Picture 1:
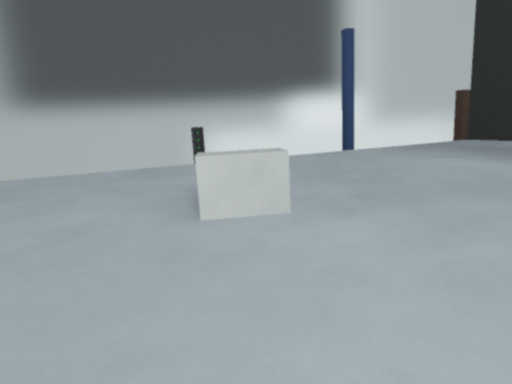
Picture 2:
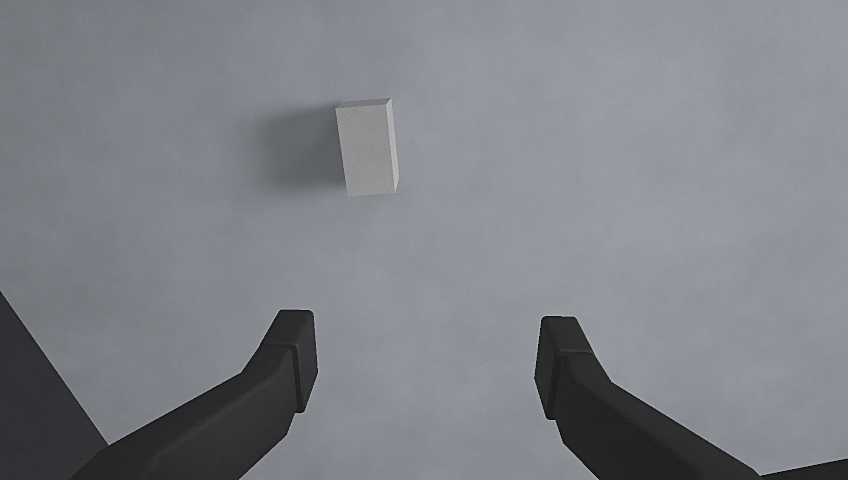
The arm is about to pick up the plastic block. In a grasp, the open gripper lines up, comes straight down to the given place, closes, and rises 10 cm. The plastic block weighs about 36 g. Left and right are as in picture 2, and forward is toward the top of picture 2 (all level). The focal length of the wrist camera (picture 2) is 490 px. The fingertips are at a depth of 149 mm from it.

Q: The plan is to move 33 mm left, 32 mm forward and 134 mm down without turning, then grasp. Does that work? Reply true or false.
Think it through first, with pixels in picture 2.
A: Open fingertips: [305, 148] and [430, 151]
Their height above the table: 30 mm
Way in: clear.
The fingers overlap it by 3 mm from their tips.
Width at the pads: 27 mm
Once gripped, the pads press on it head-on.
Weight: about 36 g
Center of mass: [369, 146], 1 mm horizontally from the middle of where it's gripped
The pads can hold that.
Answer: true
